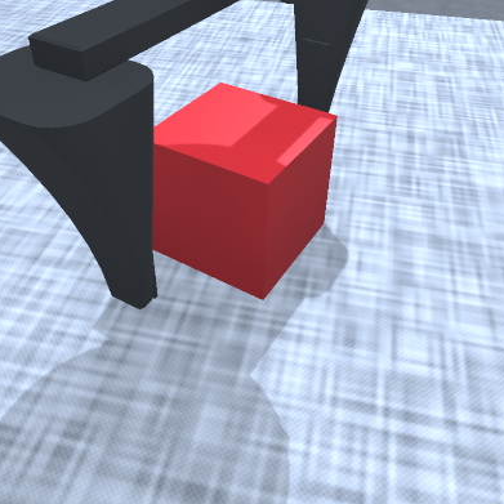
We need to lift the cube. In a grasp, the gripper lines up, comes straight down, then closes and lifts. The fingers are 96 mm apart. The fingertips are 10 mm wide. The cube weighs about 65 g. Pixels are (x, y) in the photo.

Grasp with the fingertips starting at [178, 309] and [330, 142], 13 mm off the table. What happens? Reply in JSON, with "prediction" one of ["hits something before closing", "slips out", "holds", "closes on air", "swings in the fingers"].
{"prediction": "holds"}
